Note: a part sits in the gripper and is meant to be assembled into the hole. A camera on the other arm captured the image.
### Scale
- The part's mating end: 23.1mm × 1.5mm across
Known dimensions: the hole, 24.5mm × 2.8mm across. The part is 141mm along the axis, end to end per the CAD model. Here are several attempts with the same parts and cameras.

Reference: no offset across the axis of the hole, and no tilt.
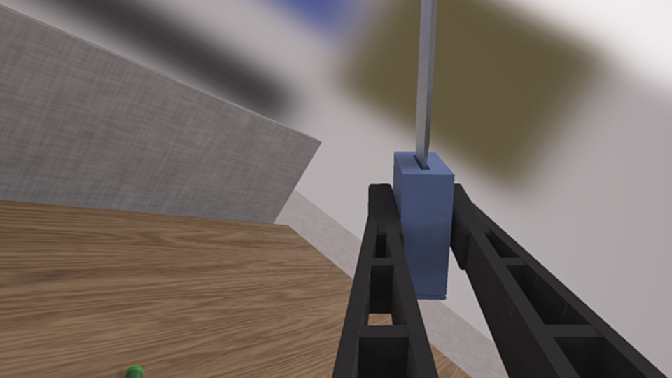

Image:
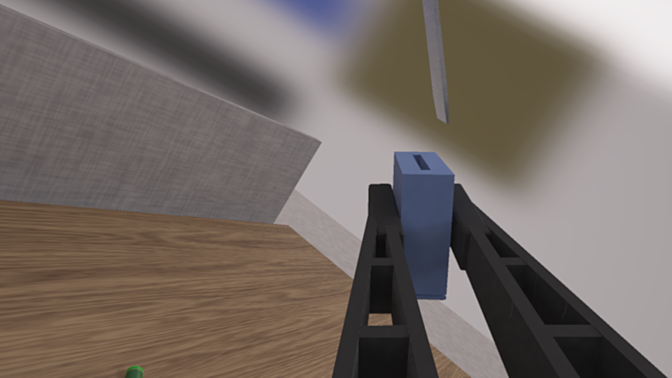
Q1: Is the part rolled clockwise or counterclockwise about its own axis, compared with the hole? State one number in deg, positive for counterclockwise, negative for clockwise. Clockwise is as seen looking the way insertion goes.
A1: -0.7
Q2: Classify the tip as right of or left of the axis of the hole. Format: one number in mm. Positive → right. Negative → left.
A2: 6
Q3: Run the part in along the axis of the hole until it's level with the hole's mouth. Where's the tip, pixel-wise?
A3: (440, 154)

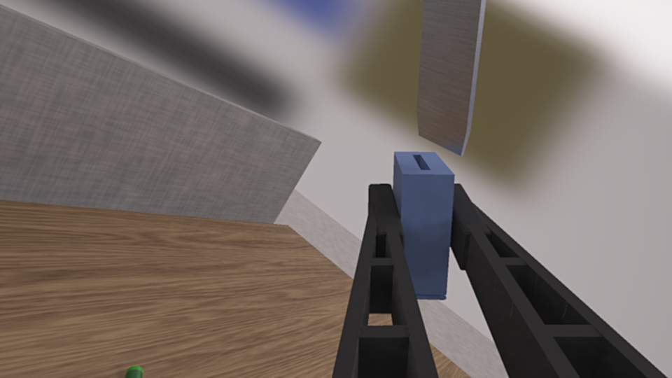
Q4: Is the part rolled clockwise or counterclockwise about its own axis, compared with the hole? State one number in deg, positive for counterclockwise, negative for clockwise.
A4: 30.4
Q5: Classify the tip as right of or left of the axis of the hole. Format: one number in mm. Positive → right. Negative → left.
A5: 5
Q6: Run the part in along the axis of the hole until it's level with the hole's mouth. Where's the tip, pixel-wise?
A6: (438, 163)

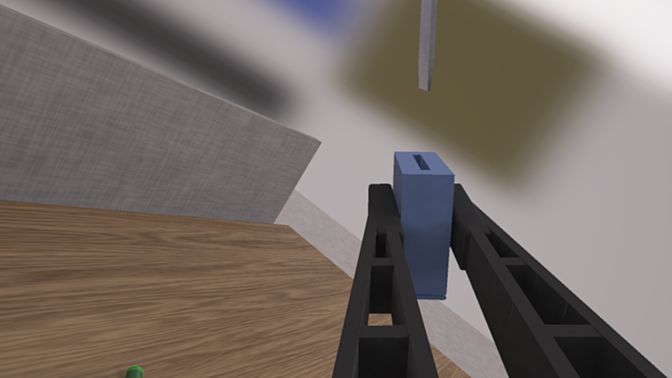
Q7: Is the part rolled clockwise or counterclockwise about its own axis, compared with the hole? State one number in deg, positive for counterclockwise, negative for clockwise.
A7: 0.0
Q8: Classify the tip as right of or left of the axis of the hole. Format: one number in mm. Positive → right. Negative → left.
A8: 0
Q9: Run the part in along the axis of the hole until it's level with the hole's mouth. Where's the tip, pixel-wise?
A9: (420, 161)
